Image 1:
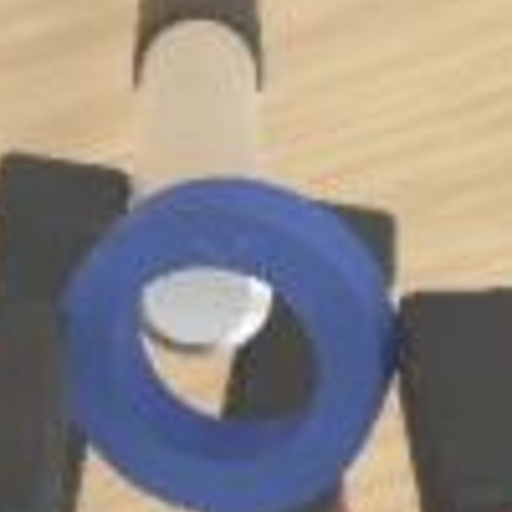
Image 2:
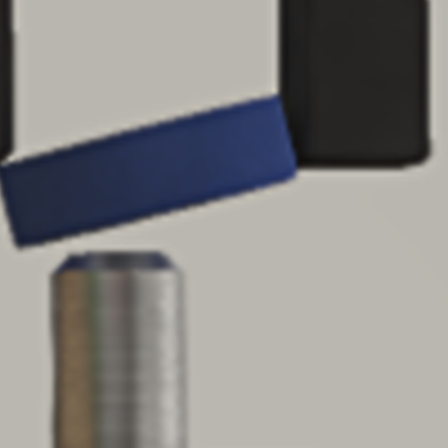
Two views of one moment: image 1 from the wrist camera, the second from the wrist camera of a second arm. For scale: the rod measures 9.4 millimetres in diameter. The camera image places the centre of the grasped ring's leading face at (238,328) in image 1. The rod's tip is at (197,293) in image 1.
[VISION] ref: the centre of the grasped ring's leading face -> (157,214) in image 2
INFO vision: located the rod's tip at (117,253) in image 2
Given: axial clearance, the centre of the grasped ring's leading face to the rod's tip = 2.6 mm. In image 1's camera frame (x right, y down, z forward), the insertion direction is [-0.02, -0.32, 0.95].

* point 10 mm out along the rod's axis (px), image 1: (196,351)
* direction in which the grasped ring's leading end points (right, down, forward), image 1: [0.23, -0.36, 0.90]
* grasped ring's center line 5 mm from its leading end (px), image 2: (138,142)
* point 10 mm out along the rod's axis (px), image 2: (115,107)
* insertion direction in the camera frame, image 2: [0.01, 1.00, 0.03]
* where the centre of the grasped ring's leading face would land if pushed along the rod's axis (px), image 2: (157,252)
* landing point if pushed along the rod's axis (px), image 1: (238,314)
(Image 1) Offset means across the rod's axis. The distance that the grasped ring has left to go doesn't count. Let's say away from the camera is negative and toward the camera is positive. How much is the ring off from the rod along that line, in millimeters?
-1 mm
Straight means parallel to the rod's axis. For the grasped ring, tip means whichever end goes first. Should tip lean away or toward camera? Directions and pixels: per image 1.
away
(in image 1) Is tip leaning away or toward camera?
toward
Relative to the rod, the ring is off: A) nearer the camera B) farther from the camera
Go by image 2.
A
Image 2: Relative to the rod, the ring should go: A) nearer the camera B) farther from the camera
B
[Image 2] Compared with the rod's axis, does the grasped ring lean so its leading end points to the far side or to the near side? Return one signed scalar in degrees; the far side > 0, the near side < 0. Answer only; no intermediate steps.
5.5
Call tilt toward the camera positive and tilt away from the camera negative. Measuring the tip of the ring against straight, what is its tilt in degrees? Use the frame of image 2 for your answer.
-5.5°
